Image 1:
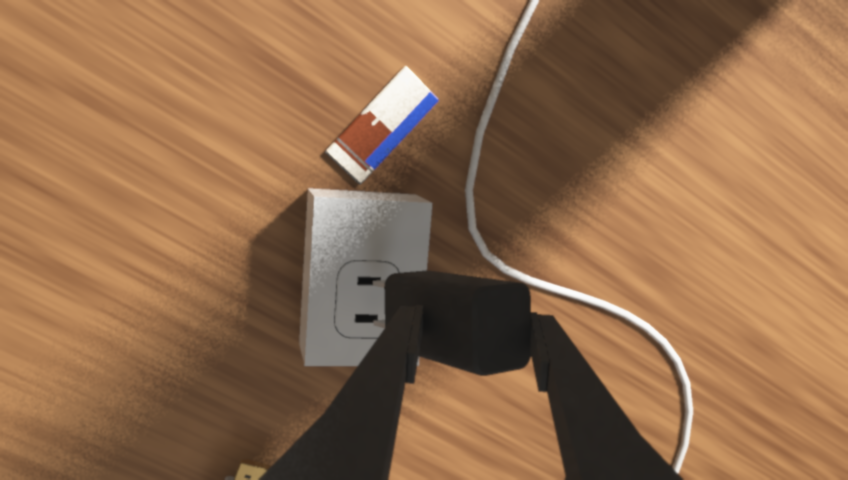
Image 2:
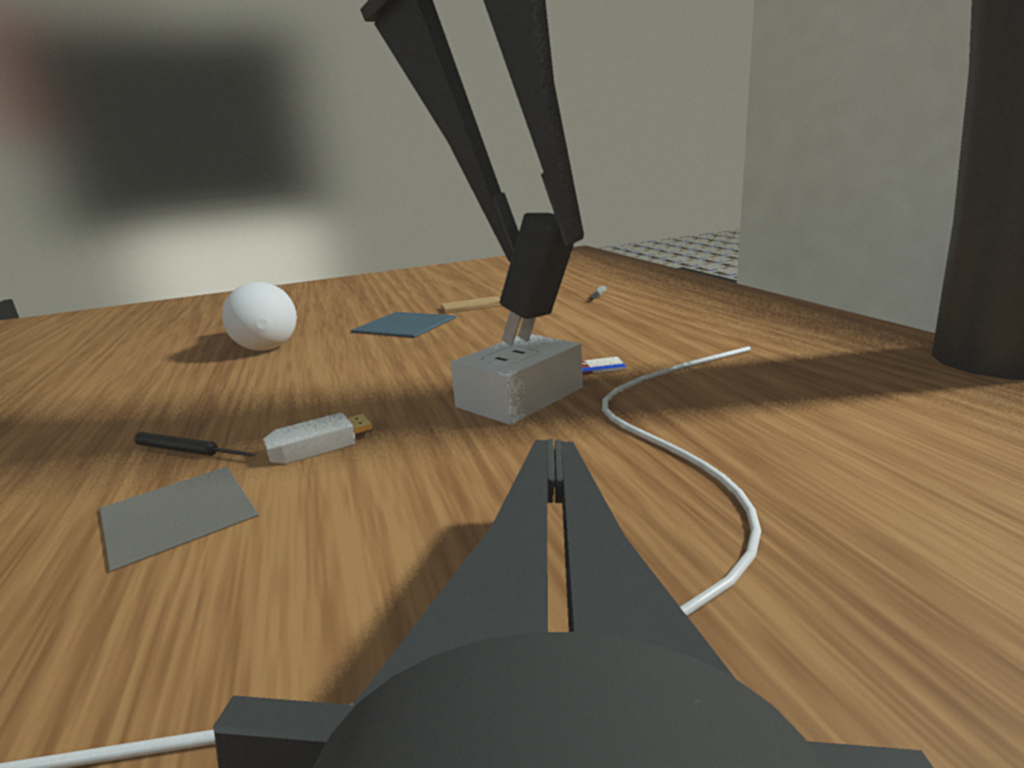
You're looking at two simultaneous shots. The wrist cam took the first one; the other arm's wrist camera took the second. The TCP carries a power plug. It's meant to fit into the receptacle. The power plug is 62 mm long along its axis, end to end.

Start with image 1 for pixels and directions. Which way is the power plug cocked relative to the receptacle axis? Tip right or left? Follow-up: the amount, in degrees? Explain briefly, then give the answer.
Tip at [381, 302]
50 mm back along its center line: [476, 323]
If it were straight, that would be at [416, 351]
The difference has a component of 63.9 px right
At about 3.72 px/mm, that's 63.9 / 3.72 = 17.2 mm
Its tail end leans asin(17.2 / 50) = 20° that way, so its tip points left
Answer: left, 20°
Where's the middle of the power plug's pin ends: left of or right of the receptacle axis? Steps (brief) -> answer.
Tip at [381, 302], receptacle at [367, 299]
Gap along the axis ≈ 7.5 mm
Pushed straight in, it lands at [377, 296]
Its miss has a component of 9.5 px right
Scale that way ≈ 3.0 px/mm
Offset = 9.5 / 3.0 = 3.2 mm
Answer: right
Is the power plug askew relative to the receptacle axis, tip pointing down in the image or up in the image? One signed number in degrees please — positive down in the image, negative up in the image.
6
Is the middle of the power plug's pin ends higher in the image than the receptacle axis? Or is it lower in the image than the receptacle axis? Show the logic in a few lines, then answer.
Tip at [381, 302], receptacle at [367, 299]
Gap along the axis ≈ 7.5 mm
Pushed straight in, it lands at [377, 296]
Its miss has a component of 2.8 px up in the image
Scale that way ≈ 2.94 px/mm
Offset = 2.8 / 2.94 = 1.0 mm
Answer: higher
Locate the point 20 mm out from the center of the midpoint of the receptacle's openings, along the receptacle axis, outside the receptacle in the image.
[378, 316]
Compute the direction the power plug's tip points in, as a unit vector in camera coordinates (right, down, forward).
[-0.55, -0.04, 0.83]
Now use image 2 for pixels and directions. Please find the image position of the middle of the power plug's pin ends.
[515, 341]
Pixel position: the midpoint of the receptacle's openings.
[510, 355]
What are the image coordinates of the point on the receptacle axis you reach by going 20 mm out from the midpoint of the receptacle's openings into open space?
[507, 316]
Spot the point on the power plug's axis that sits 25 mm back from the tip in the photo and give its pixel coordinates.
[529, 294]
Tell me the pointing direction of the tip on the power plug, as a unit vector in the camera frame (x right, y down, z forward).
[-0.27, 0.85, 0.46]
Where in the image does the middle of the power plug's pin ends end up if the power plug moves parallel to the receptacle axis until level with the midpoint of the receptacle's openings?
[516, 355]
